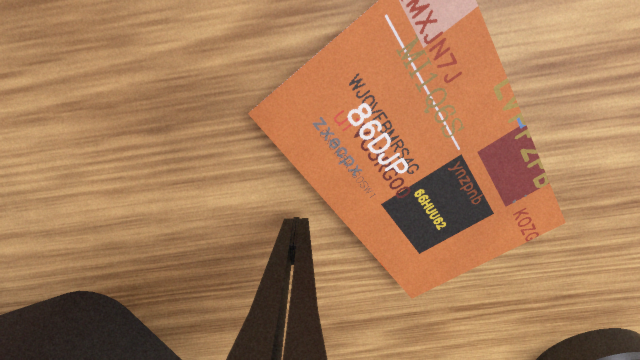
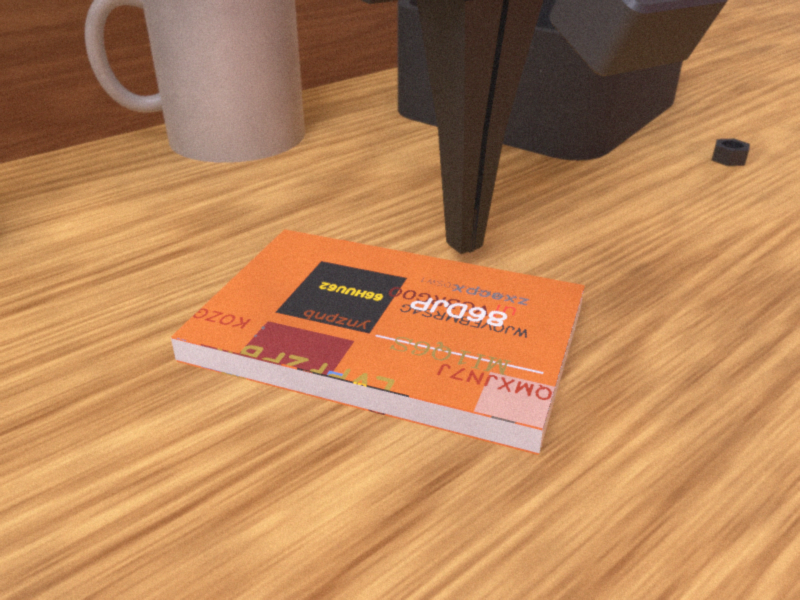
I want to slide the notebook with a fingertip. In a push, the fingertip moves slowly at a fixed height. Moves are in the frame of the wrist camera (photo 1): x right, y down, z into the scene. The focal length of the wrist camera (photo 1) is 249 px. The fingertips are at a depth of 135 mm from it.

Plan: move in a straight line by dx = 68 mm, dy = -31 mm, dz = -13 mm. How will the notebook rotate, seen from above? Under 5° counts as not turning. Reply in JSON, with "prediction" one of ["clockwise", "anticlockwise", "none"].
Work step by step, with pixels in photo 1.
The push goes from [296, 225] to [433, 168].
In photo 1, it goes mostly right.
The center of mass is at [420, 169].
The push's line passes through the center of mass.
Pushing right, through the center of mass, slides it with almost no turn.
Answer: {"prediction": "none"}
